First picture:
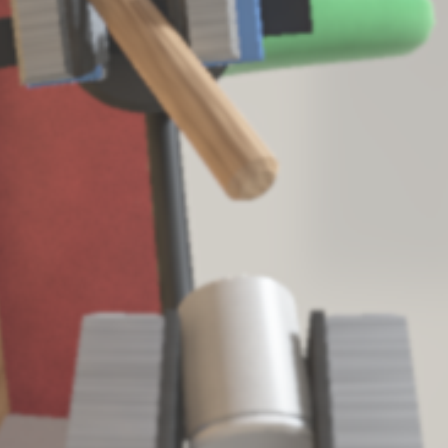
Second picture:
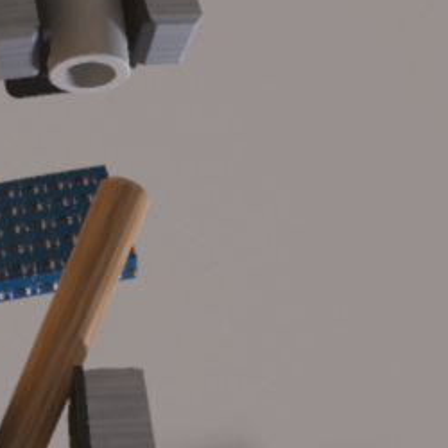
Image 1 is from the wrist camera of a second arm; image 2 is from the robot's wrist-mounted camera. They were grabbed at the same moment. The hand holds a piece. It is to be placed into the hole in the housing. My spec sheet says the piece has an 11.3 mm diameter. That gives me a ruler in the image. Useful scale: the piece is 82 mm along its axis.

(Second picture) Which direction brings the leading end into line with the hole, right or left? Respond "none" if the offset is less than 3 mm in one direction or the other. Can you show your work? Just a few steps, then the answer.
Leading end at [128, 184], hole at [89, 75]
Gap along the axis ≈ 27.1 mm
Pushed straight in, it lands at [118, 75]
Its miss has a component of 29.0 px right
Scale that way ≈ 4.36 px/mm
Offset = 29.0 / 4.36 = 6.7 mm
Answer: Left
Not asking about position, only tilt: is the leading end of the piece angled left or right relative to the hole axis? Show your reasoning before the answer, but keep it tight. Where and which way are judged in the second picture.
Leading end at [128, 184]
50 mm back along its center line: [39, 399]
If it were straight, that would be at [140, 420]
The difference has a component of 101.4 px left
At about 4.77 px/mm, that's 101.4 / 4.77 = 21.3 mm
Its back end leans asin(21.3 / 50) = 25° that way, so its leading end points right
Answer: Right
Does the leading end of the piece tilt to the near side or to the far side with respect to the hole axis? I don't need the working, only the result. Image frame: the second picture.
Near side
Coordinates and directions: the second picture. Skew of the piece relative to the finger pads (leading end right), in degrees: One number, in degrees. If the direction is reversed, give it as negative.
24
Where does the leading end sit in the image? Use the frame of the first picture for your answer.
[257, 185]
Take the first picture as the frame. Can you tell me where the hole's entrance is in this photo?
[235, 309]
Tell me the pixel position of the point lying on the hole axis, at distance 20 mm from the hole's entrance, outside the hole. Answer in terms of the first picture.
[224, 216]
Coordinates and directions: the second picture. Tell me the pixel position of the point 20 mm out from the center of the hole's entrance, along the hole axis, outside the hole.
[95, 154]
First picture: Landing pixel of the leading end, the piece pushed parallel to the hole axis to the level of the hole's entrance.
[277, 307]
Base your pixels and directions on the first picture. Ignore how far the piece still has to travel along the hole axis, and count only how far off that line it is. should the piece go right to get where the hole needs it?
no
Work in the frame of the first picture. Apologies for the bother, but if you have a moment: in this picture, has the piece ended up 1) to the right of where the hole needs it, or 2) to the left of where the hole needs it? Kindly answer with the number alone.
1
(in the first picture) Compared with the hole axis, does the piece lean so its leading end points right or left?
Right
